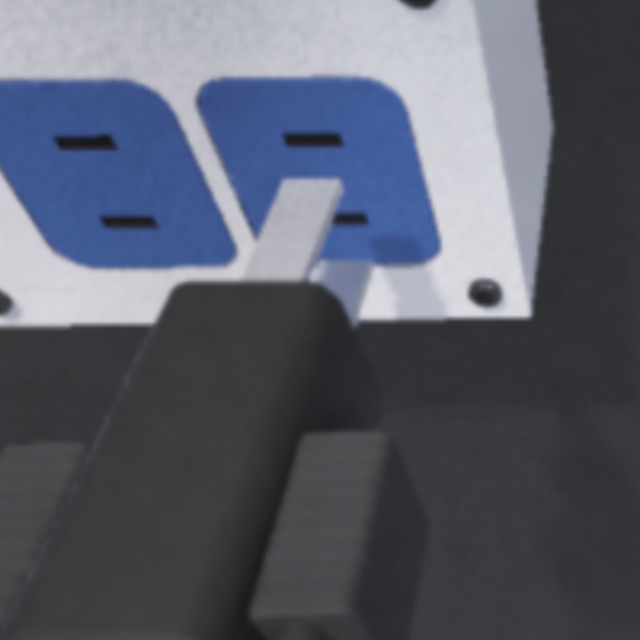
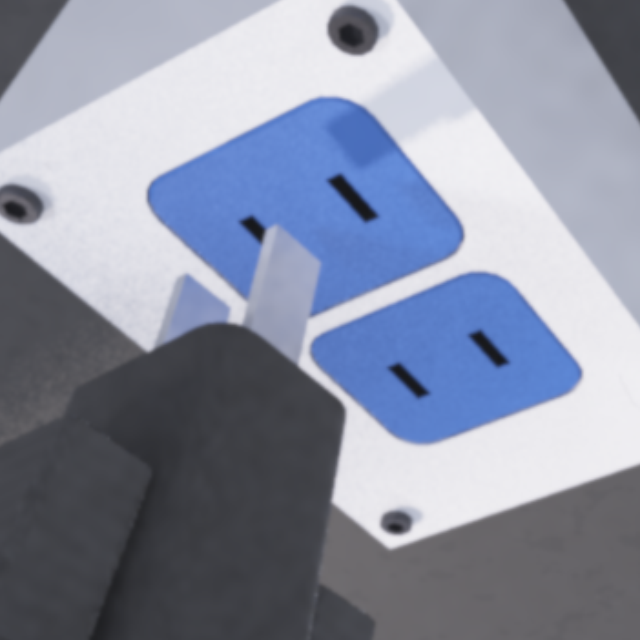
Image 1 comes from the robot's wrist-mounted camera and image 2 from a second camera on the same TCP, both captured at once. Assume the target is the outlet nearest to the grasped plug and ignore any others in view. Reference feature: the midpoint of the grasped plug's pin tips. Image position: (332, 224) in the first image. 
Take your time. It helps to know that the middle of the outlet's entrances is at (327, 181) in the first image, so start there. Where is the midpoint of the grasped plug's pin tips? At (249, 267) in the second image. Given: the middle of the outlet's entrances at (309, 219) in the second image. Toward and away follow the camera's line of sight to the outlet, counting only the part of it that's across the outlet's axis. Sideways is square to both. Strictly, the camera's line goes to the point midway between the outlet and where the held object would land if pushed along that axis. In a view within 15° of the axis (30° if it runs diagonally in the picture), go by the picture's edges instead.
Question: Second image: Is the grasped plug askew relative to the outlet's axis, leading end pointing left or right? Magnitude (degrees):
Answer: left, 3.0°
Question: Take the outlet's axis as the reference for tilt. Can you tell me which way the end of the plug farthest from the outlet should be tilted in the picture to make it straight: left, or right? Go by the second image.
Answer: Left
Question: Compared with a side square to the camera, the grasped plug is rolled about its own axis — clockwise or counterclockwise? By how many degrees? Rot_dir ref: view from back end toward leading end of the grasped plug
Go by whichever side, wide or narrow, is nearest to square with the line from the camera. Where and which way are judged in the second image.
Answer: clockwise, 35.2°
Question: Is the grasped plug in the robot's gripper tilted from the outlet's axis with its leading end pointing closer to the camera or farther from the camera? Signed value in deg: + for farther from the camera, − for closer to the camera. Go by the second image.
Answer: -0.7
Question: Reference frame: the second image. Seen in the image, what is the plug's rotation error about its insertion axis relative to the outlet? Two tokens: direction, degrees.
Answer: anticlockwise 1.9
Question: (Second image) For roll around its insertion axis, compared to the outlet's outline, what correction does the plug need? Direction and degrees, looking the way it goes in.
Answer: Clockwise 1.9°
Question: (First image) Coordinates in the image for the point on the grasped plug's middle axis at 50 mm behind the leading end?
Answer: (183, 620)
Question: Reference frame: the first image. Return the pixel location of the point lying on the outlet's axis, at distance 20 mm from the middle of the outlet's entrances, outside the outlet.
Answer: (289, 294)
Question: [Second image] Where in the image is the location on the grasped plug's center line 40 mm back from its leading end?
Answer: (161, 590)
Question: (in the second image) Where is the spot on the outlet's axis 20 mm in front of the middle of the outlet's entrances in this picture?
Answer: (269, 340)
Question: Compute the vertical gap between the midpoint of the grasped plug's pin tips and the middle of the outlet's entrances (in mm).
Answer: 11 mm
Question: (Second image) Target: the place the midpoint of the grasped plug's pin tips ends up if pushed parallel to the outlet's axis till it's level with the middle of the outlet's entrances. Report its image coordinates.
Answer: (271, 205)
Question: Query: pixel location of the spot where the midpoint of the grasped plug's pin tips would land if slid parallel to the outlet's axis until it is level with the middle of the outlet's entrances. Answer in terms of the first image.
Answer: (350, 165)
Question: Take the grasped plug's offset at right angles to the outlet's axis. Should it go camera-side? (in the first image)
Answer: No.
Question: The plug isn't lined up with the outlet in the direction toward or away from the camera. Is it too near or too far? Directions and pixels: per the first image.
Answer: Too near
